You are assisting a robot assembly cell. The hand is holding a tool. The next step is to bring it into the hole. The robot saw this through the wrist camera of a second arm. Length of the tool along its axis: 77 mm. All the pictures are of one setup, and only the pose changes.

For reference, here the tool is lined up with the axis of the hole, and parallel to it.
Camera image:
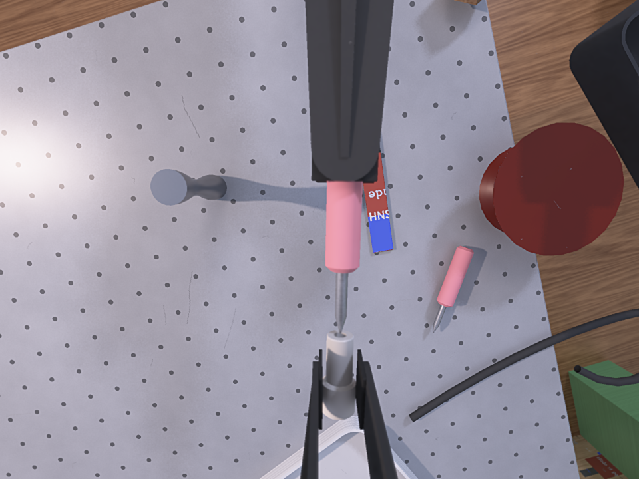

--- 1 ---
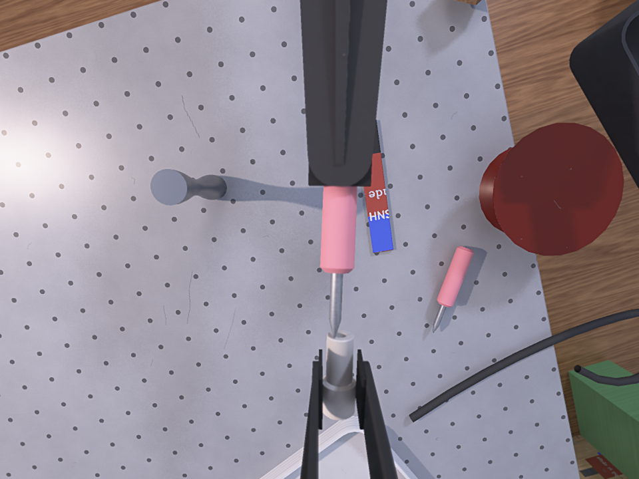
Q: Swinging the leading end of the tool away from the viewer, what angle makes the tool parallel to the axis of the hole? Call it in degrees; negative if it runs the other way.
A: 9

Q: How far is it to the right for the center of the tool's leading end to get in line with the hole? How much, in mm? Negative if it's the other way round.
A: 2.4

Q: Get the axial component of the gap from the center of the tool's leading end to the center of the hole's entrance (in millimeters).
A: 0.2

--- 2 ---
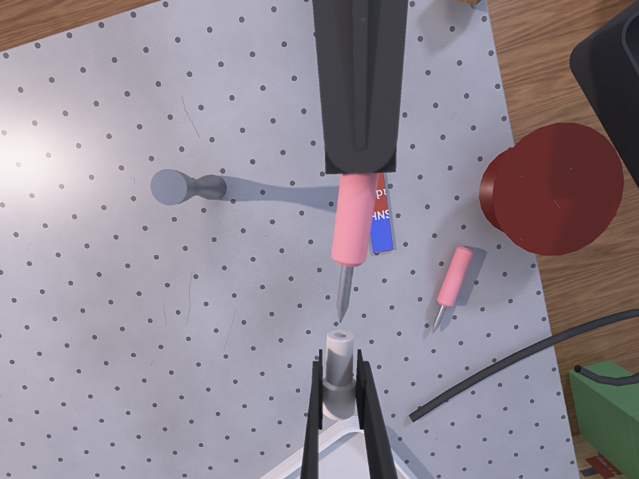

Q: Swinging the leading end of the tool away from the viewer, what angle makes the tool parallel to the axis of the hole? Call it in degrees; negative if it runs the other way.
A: -7

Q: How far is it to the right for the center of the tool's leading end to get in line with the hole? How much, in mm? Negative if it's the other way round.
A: 0.2

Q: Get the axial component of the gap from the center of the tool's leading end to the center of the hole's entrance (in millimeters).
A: 4.8

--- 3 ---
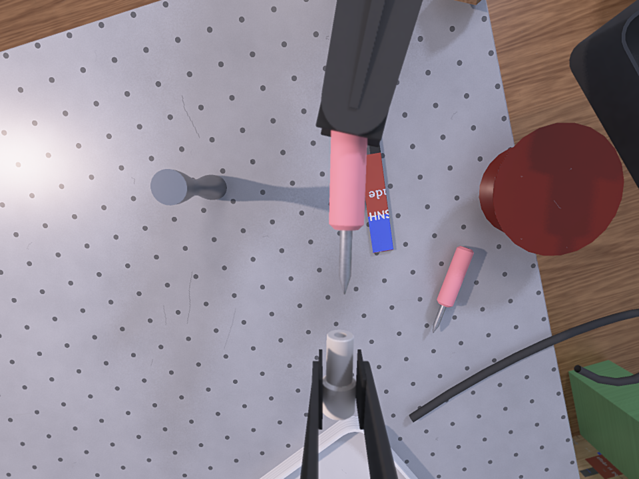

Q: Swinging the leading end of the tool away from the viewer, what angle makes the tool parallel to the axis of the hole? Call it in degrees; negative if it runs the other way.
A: 0

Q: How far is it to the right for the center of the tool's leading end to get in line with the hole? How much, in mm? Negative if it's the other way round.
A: -1.1

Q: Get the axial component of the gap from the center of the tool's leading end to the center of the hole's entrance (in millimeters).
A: 17.4

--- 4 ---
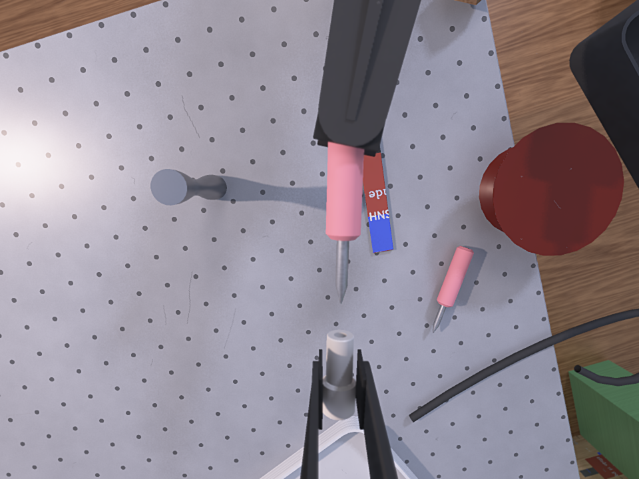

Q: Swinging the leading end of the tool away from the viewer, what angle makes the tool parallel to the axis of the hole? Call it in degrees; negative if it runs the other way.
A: 0

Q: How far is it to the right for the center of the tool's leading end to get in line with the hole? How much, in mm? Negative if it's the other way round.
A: 0.1

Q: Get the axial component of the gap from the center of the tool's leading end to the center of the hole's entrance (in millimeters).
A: 13.5

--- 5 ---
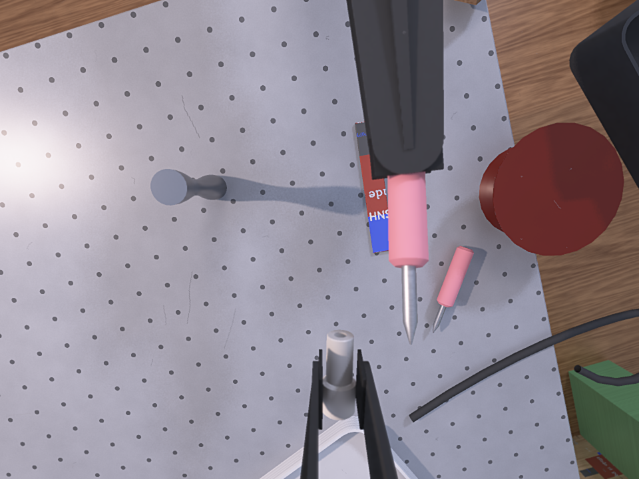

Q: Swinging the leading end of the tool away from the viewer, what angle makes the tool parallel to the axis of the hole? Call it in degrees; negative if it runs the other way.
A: 20

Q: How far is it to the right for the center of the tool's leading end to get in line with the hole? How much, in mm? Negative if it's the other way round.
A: -25.6

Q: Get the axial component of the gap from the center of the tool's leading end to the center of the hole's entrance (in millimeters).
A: 7.8

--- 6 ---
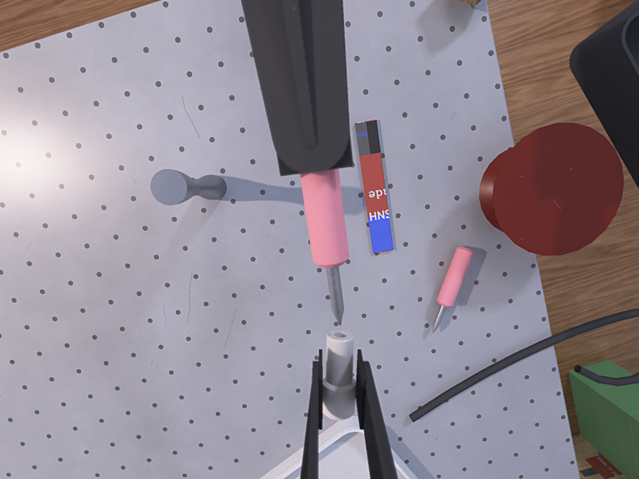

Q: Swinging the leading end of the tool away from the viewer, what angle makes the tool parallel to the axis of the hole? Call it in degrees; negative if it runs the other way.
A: -8

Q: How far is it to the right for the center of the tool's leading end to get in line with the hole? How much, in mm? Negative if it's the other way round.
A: 0.2

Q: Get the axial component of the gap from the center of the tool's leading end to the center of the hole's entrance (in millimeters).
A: 5.7

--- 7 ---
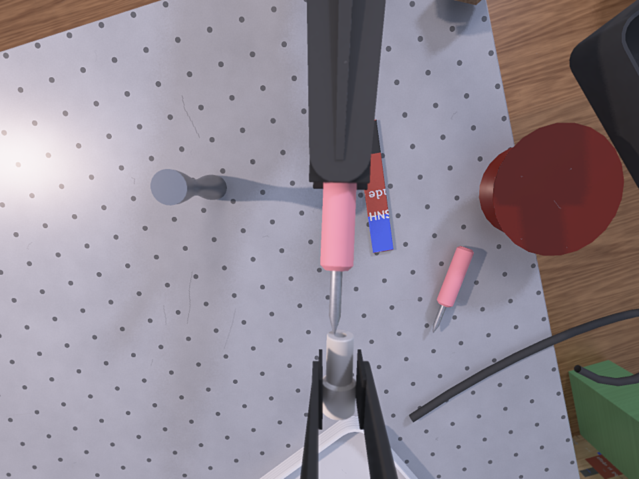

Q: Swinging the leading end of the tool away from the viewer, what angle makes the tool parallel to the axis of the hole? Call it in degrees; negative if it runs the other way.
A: 9

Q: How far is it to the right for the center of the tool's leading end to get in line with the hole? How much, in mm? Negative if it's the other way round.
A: 2.6

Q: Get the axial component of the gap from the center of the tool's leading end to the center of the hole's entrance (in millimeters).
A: 0.2
